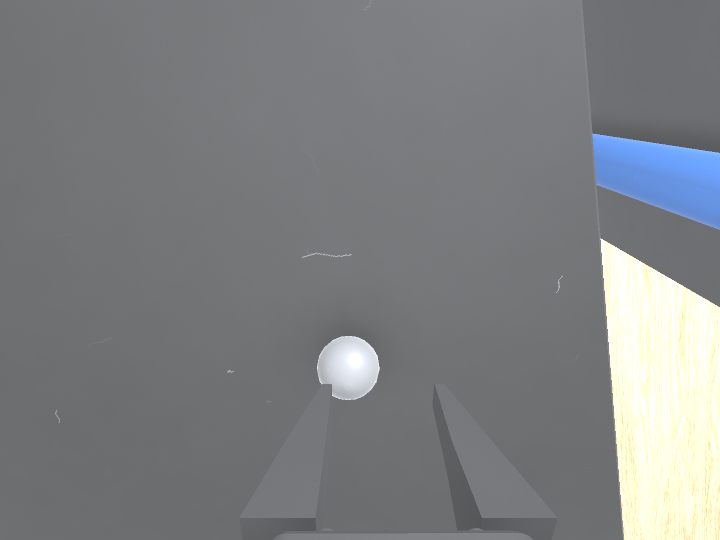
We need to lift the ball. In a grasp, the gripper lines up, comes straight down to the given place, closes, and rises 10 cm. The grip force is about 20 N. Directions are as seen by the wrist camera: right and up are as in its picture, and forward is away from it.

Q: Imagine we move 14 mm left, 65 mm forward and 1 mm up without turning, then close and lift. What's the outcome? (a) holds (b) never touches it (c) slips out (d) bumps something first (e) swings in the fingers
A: c

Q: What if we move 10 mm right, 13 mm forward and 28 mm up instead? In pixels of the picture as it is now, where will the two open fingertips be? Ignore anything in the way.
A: (358, 318) and (451, 318)

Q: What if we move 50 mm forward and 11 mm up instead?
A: (338, 342) and (415, 342)
